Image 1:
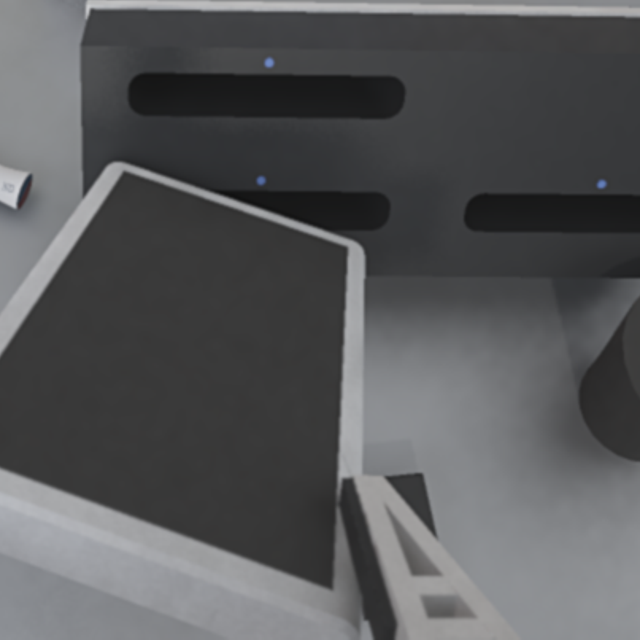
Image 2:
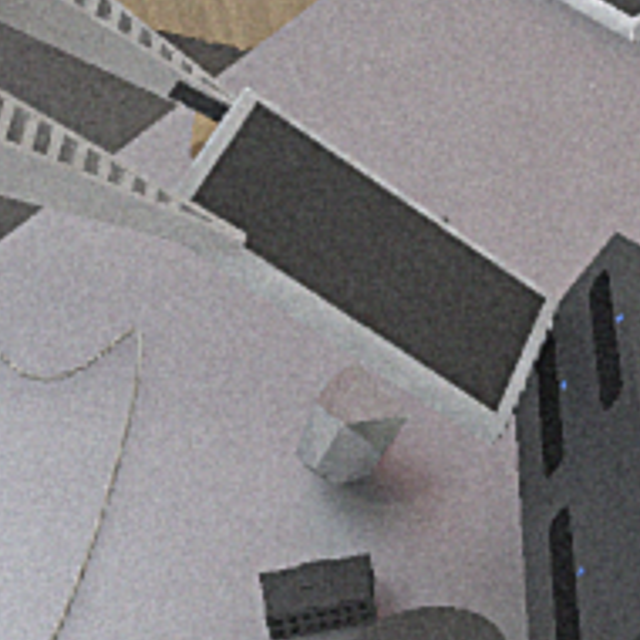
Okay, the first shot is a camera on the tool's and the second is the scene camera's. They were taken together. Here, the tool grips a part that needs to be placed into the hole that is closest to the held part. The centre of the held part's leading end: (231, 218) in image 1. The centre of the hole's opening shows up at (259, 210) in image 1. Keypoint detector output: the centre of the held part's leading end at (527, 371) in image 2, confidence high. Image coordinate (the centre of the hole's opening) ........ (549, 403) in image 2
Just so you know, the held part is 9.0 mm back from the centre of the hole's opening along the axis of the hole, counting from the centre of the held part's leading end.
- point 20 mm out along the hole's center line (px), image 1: (268, 244)
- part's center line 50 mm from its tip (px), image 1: (197, 320)
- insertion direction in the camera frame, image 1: [-0.01, -0.41, 0.91]
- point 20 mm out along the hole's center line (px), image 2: (494, 375)
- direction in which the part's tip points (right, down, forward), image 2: [0.79, 0.54, 0.30]
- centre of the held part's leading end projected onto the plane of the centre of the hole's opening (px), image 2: (551, 384)
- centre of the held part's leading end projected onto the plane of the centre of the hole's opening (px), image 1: (228, 203)

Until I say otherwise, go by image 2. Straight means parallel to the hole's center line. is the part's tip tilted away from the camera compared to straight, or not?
no

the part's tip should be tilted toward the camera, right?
no

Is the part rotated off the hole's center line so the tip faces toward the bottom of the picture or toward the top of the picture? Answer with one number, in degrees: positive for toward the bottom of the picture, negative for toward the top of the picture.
6.4

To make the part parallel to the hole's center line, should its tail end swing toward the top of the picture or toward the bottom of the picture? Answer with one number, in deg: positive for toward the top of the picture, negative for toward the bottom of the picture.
-6.4

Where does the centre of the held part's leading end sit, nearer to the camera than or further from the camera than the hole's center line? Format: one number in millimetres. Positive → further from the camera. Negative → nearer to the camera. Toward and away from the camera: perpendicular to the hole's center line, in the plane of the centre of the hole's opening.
5.8

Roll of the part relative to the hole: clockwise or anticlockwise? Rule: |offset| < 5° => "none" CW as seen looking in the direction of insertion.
clockwise

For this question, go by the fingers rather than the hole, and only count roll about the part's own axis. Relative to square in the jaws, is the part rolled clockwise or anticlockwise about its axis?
clockwise

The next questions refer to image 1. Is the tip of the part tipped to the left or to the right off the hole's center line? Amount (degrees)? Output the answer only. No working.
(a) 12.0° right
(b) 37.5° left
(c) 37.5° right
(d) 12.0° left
a

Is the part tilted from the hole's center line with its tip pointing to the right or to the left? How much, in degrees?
right, 12.0°
